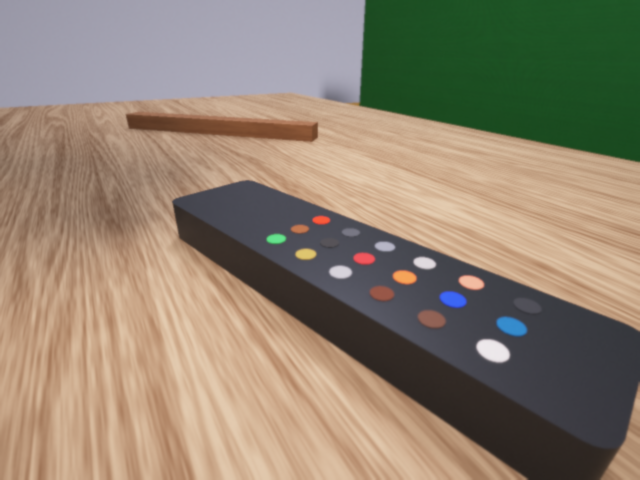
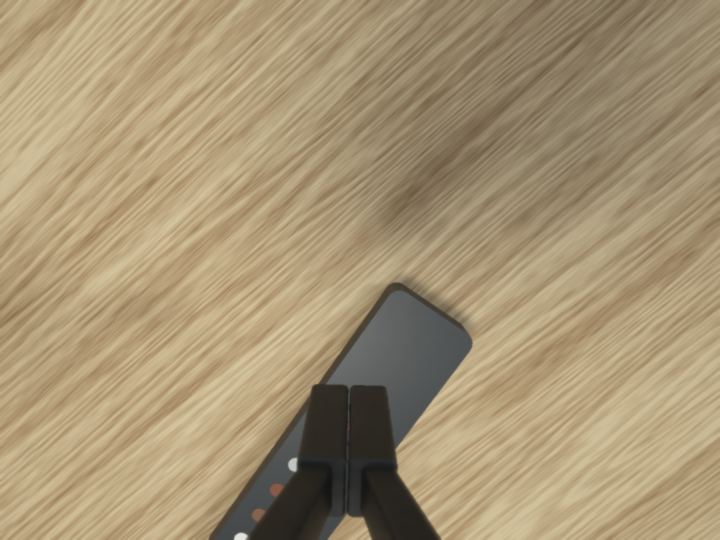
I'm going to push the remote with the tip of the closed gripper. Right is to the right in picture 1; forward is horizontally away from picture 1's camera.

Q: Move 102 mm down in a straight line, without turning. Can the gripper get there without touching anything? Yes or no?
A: Yes
